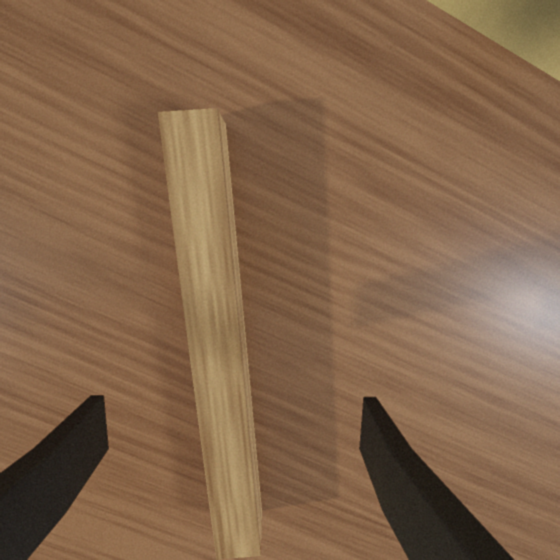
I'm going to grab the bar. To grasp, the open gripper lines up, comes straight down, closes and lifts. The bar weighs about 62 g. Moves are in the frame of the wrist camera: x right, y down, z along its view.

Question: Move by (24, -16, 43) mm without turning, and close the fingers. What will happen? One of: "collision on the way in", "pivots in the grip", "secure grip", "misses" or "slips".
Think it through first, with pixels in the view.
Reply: Open fingertips: (208, 347) and (391, 349)
Their height above the table: 14 mm
Way in: a finger hits the bar at (192, 336).
Answer: collision on the way in

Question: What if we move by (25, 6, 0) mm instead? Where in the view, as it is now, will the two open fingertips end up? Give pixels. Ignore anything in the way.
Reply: (183, 442) and (436, 443)

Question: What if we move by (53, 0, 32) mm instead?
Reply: (274, 391) and (470, 392)

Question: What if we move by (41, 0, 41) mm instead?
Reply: (246, 384) and (431, 386)

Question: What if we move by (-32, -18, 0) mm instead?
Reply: (6, 365) and (263, 367)

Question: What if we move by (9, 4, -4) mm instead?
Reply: (130, 439) and (392, 439)
